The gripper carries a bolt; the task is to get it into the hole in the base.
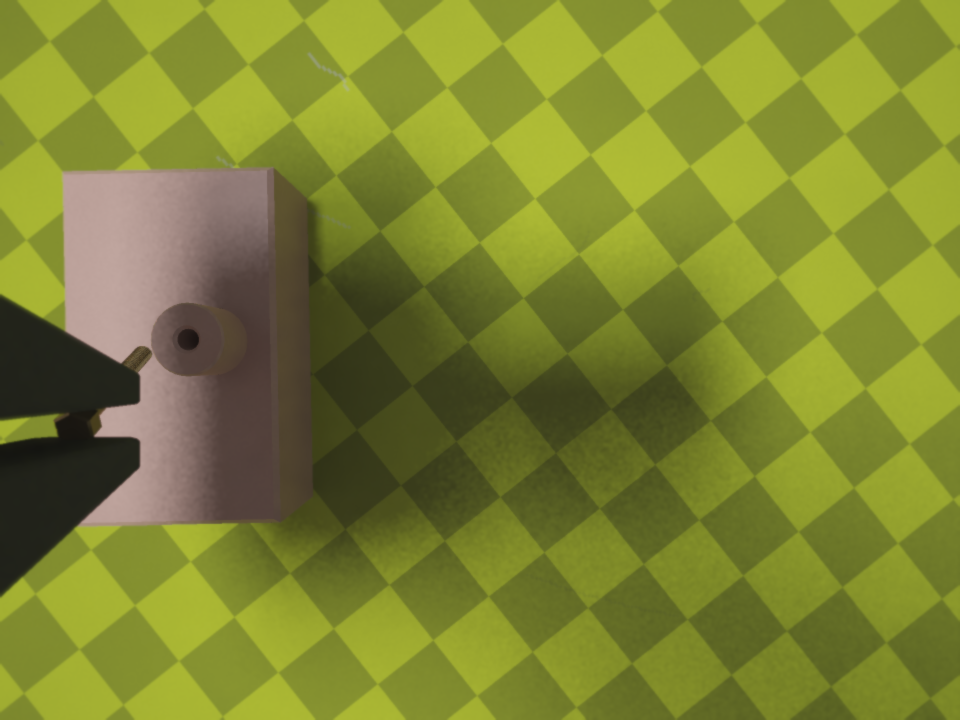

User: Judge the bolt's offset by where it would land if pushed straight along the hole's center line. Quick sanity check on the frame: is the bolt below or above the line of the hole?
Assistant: Below
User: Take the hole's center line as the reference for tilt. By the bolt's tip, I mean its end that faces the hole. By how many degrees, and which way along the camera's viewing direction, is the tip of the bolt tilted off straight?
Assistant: 11° away from the camera
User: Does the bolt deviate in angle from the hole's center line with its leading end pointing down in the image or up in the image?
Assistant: Up
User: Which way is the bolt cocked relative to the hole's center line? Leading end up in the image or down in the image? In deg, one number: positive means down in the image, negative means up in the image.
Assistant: -25
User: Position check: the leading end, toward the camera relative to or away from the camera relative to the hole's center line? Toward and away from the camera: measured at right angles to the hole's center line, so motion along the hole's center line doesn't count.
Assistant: Away
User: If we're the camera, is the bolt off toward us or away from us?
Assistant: away from us
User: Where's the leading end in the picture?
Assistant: [143, 352]
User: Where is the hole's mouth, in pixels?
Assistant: [186, 339]
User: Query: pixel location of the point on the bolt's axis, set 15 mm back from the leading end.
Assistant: [107, 392]
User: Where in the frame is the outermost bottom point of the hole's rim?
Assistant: [186, 350]
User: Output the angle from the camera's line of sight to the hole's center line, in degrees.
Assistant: 28
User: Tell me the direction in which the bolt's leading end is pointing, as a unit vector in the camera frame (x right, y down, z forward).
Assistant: [-0.15, -0.42, 0.89]
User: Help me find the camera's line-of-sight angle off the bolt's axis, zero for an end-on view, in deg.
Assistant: 32
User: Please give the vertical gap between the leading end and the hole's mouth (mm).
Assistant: 10.2
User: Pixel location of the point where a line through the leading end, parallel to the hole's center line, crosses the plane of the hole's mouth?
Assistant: [174, 353]
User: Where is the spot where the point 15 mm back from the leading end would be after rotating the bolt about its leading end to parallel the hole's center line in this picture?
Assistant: [85, 351]
